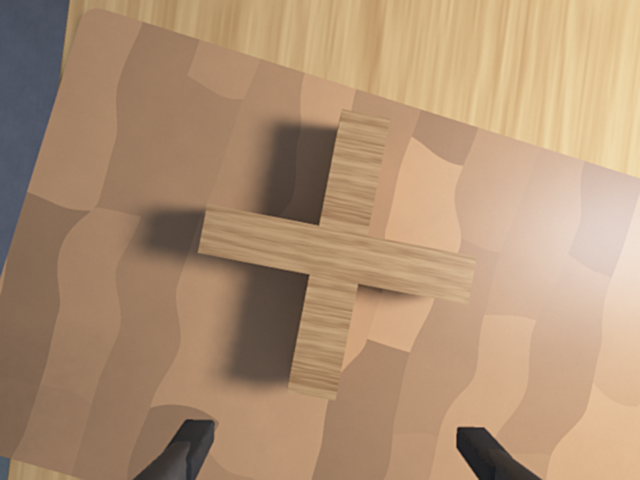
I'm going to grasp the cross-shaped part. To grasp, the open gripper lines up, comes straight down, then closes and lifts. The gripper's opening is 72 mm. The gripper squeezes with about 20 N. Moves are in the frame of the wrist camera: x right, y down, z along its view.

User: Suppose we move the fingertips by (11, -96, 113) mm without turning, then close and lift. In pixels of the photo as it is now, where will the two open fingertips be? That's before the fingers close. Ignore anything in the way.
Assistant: (284, 172) and (409, 177)

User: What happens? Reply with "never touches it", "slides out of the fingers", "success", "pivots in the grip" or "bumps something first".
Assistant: success

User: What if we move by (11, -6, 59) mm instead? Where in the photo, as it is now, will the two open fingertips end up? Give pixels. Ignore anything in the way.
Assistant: (274, 354) and (435, 359)

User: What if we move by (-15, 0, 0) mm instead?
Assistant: (165, 431) and (407, 437)

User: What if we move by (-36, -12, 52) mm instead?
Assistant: (161, 345) and (330, 350)

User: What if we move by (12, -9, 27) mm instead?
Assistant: (267, 370) and (464, 376)
